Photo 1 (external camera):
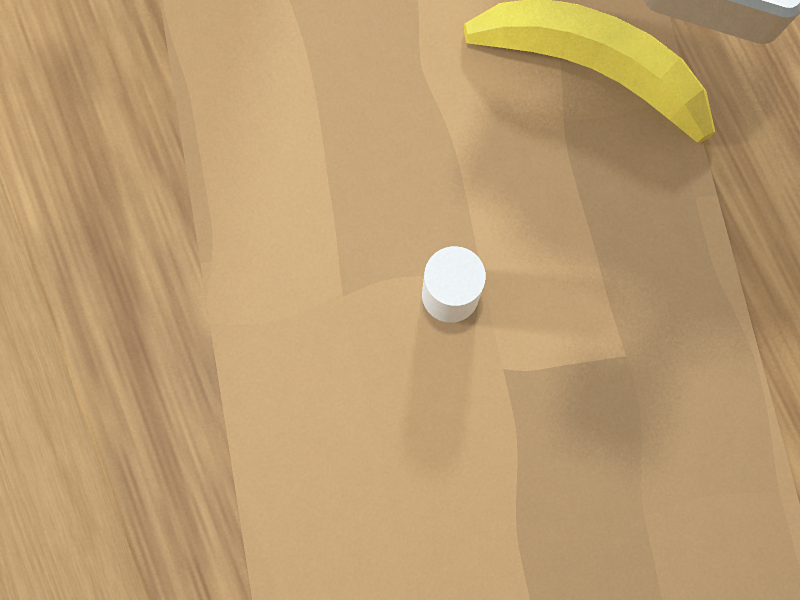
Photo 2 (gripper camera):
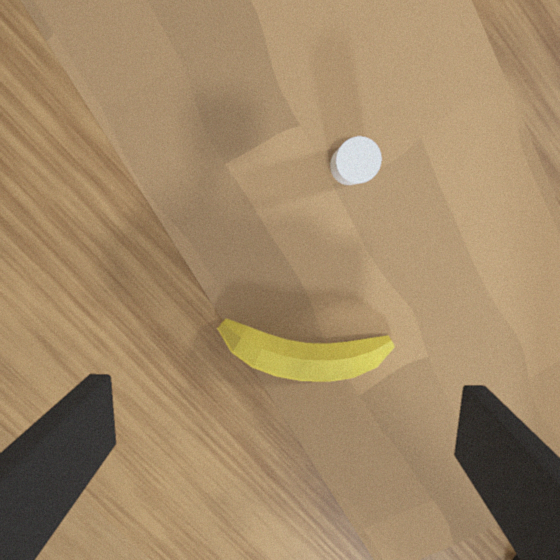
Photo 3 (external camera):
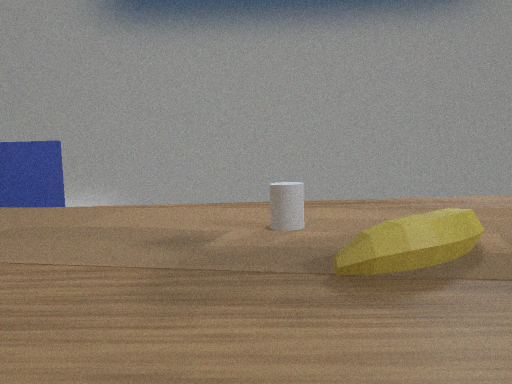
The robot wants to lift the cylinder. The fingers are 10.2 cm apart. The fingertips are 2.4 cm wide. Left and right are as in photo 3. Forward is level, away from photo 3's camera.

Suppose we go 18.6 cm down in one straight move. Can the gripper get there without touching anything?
No
